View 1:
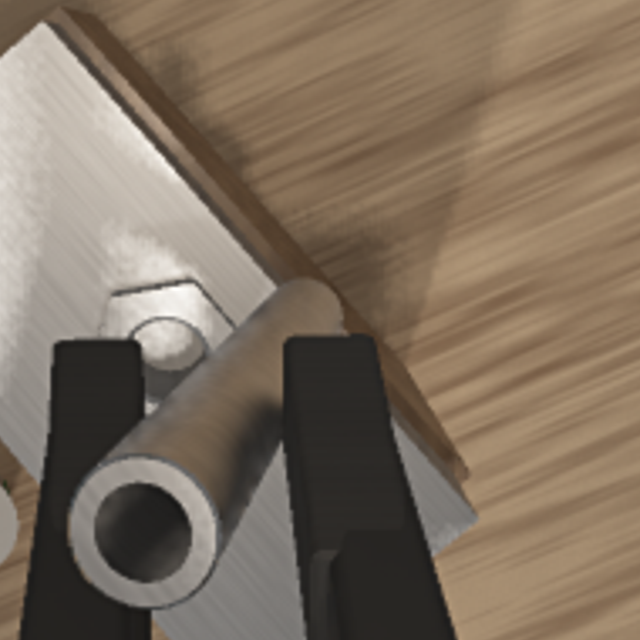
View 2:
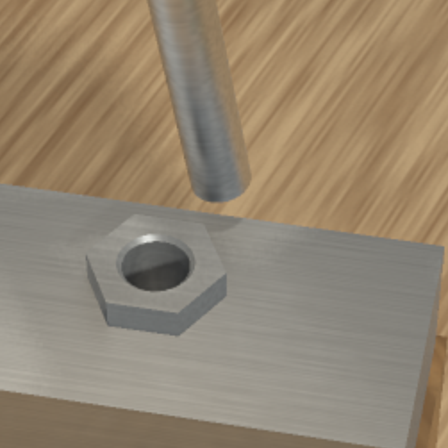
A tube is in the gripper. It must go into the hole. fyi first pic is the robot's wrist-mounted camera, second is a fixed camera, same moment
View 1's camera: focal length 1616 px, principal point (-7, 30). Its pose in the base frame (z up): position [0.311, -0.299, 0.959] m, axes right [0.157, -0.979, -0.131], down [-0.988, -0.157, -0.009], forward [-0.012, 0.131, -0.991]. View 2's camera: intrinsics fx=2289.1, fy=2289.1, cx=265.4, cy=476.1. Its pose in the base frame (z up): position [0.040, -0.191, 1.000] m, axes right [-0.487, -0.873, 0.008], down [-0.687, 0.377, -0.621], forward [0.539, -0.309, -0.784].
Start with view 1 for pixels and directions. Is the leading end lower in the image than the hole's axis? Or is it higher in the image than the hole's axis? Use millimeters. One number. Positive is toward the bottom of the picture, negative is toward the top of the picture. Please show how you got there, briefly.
Leading end at (304, 315), hole at (166, 361)
Gap along the axis ≈ 1.8 mm
Pushed straight in, it lands at (303, 313)
Its miss has a component of 51.4 px toward the top of the picture
Scale that way ≈ 7.32 px/mm
Offset = 51.4 / 7.32 = 7.0 mm
Final answer: -7.0
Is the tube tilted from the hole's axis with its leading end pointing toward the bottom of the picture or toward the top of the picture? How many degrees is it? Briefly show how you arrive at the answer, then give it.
Leading end at (304, 315)
50 mm back along its center line: (262, 372)
If it were straight, that would be at (333, 396)
The difference has a component of 21.2 px toward the top of the picture
At about 9.59 px/mm, that's 21.2 / 9.59 = 2.2 mm
Its rear end leans asin(2.2 / 50) = 3° that way, so its leading end points toward the bottom of the picture
Final answer: 3° down
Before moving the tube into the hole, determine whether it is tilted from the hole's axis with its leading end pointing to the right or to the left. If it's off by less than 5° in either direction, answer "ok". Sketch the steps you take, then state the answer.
Leading end at (304, 315)
50 mm back along its center line: (262, 372)
If it were straight, that would be at (333, 396)
The difference has a component of 71.0 px to the left
At about 9.83 px/mm, that's 71.0 / 9.83 = 7.2 mm
Its rear end leans asin(7.2 / 50) = 8° that way, so its leading end points to the right
Final answer: Right
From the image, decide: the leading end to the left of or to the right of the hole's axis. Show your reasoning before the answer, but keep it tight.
Leading end at (304, 315), hole at (166, 361)
Gap along the axis ≈ 1.8 mm
Pushed straight in, it lands at (303, 313)
Its miss has a component of 137.7 px to the right
Scale that way ≈ 7.47 px/mm
Offset = 137.7 / 7.47 = 18.4 mm
Final answer: Right
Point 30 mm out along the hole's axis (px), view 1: (159, 411)
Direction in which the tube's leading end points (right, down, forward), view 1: [0.27, 0.05, 0.96]
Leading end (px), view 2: (220, 179)
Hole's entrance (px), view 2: (155, 262)
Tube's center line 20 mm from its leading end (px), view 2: (201, 92)
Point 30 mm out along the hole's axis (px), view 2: (149, 121)
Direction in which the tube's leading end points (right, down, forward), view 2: [0.13, 0.57, 0.81]
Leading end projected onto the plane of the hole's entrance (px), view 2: (221, 187)
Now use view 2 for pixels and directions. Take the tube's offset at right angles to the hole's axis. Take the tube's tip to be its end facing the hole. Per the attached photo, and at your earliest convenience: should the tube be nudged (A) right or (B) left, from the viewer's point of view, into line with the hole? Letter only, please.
B
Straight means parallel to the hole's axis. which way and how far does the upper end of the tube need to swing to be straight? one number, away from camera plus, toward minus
+3°
